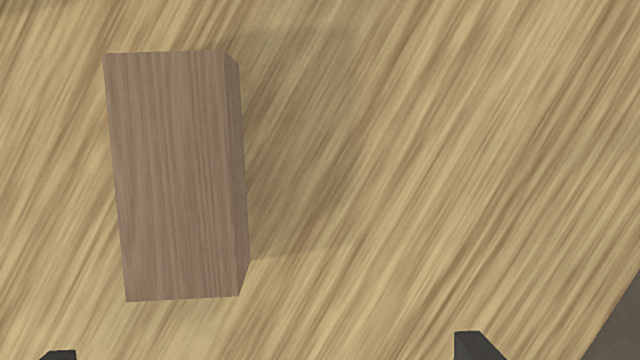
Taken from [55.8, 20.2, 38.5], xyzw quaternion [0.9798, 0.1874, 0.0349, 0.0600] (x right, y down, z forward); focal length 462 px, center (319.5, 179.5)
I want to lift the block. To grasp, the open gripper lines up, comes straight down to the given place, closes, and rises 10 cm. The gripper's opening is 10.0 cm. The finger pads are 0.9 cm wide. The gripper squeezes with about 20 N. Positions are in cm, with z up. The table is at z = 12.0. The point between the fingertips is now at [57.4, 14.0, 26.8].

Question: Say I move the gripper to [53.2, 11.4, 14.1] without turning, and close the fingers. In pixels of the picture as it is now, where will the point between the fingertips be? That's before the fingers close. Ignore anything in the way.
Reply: [193, 254]

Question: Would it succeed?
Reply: Yes.
